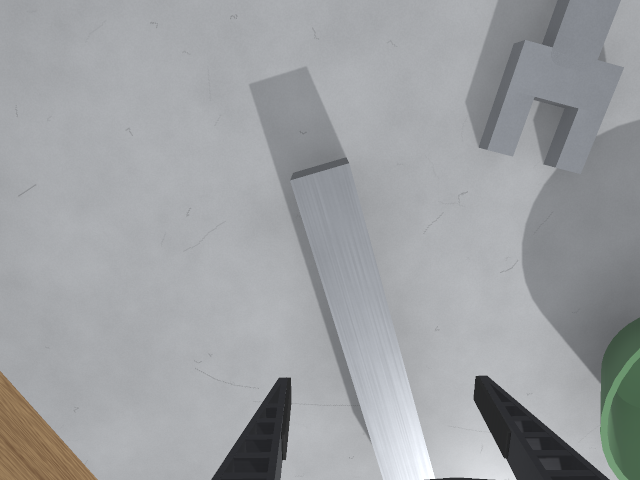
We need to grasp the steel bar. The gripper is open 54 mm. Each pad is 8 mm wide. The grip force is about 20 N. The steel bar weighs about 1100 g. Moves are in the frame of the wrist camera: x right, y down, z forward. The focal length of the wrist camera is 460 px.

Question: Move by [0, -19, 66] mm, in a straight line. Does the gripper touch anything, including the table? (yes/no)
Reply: no

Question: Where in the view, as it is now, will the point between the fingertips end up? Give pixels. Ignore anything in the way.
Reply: [362, 295]
